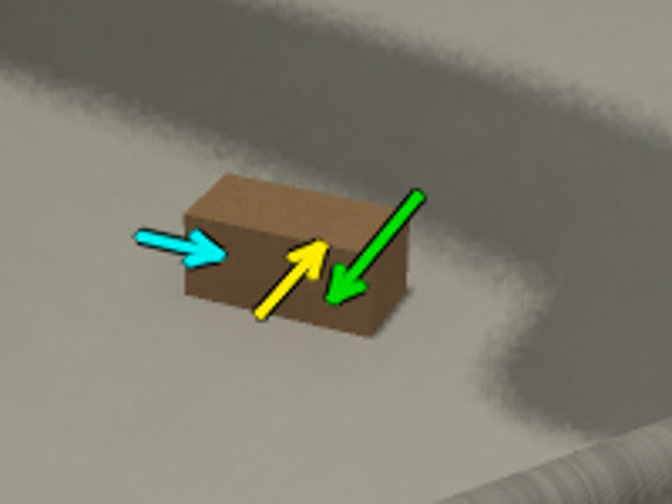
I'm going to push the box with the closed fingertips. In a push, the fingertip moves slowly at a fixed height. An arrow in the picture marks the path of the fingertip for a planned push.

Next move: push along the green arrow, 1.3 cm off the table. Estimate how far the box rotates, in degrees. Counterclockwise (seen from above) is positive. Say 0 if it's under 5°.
-55
